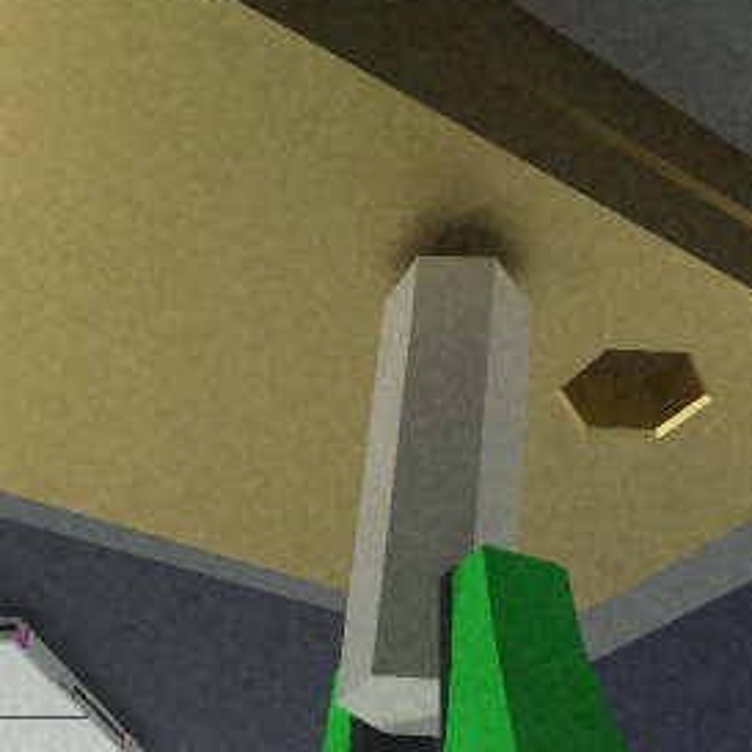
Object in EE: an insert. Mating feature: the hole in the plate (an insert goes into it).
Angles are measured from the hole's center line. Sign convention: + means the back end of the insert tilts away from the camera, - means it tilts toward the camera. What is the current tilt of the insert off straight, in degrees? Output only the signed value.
-2
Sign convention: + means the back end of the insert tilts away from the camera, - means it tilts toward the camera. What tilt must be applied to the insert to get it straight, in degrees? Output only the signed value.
+2
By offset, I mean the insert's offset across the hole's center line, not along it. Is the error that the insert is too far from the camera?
No
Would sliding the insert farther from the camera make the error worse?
No
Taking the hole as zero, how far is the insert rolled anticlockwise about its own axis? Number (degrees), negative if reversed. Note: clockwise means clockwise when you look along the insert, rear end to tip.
+5
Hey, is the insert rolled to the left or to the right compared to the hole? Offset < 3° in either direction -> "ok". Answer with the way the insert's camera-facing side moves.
Left
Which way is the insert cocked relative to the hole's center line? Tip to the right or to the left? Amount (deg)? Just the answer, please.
Right, 3°
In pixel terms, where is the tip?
(458, 305)
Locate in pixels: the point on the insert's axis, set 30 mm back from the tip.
(428, 624)
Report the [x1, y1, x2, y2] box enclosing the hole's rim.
[564, 353, 703, 434]
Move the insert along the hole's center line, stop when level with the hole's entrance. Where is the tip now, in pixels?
(458, 283)
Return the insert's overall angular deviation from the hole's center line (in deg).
4°
